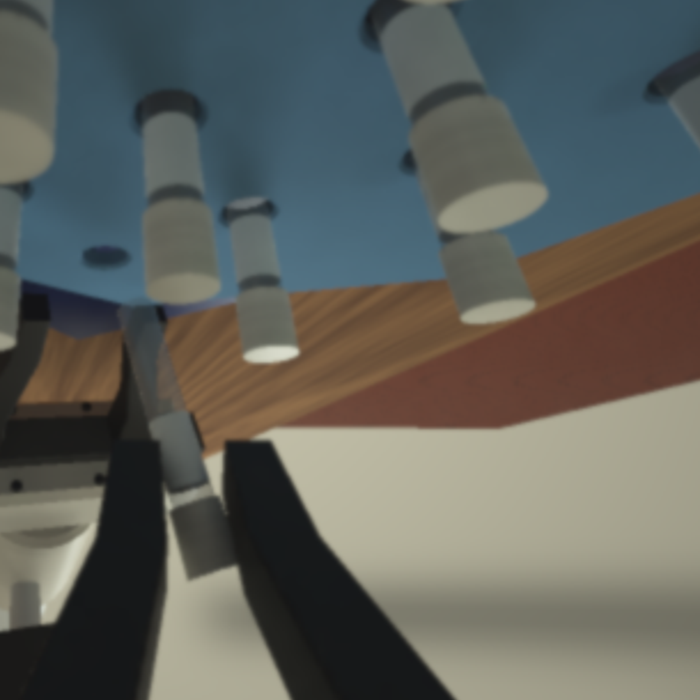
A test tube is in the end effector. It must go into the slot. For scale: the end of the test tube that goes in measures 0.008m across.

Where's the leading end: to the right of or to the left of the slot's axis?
Right

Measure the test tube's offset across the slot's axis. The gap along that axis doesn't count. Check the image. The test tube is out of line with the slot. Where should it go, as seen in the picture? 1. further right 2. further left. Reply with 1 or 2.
2

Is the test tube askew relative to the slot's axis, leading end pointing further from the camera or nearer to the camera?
Further

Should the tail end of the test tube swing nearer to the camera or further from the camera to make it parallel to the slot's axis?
Further

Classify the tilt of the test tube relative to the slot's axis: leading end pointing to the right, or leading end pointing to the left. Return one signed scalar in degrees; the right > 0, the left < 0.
-13

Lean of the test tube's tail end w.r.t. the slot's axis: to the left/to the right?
Right

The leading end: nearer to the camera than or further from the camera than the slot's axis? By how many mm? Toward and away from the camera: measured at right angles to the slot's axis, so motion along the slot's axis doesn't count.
1 mm further
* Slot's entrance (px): (104, 258)
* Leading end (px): (134, 305)
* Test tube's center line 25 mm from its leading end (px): (168, 418)
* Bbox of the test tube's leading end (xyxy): [118, 297, 150, 314]
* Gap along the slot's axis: 11 mm
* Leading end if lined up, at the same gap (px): (105, 305)
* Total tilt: 14 degrees
